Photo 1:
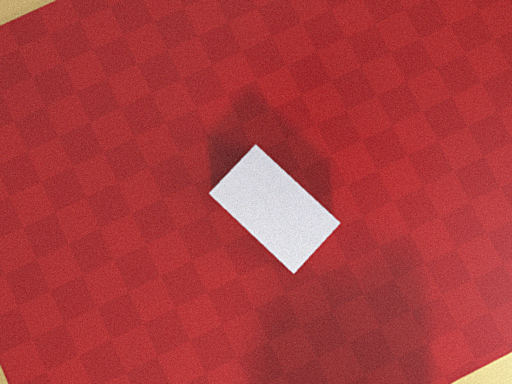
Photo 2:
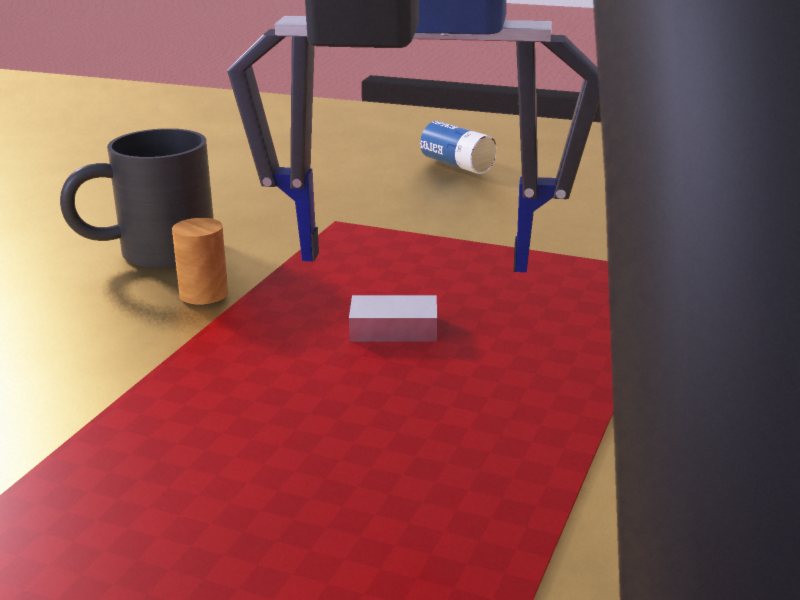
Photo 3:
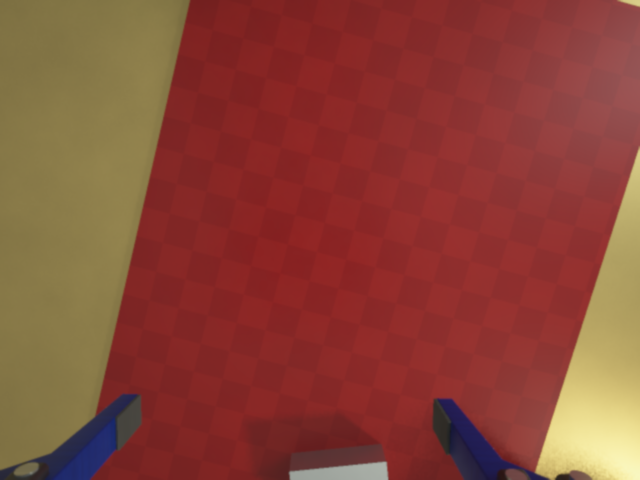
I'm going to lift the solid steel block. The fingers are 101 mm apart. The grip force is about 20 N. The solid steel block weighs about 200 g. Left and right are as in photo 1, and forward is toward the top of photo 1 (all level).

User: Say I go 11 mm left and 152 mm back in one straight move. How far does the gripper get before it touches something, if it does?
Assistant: All the way
